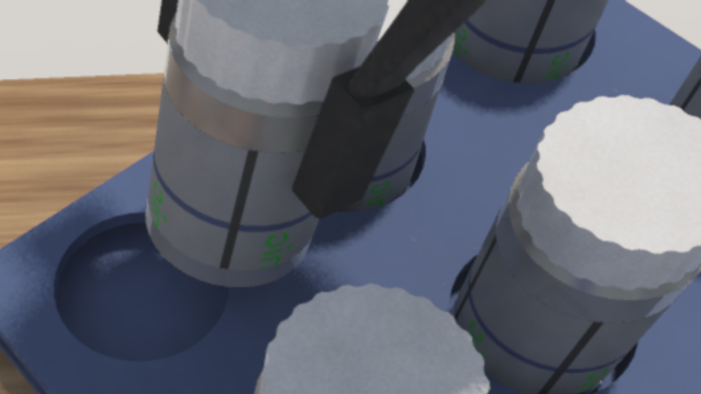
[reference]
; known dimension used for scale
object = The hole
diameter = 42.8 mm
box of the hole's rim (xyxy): [53, 212, 229, 361]
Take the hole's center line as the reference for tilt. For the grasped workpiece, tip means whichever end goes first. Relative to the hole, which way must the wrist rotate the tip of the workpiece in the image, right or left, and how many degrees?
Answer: Right, 8 degrees
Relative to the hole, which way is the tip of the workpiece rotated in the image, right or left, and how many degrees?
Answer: Left, 8 degrees
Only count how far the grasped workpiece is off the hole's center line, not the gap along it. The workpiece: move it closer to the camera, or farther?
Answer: Closer
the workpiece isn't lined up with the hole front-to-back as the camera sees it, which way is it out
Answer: back, away from the camera
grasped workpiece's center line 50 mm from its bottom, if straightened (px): (236, 65)
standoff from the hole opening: 14 mm
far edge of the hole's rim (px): (141, 212)
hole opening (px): (141, 283)
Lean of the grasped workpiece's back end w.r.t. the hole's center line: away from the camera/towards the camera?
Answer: away
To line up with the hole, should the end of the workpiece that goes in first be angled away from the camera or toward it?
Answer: away
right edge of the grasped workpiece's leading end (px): (299, 232)
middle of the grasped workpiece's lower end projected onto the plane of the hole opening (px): (225, 260)
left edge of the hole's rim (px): (53, 285)
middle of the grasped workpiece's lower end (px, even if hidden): (227, 227)
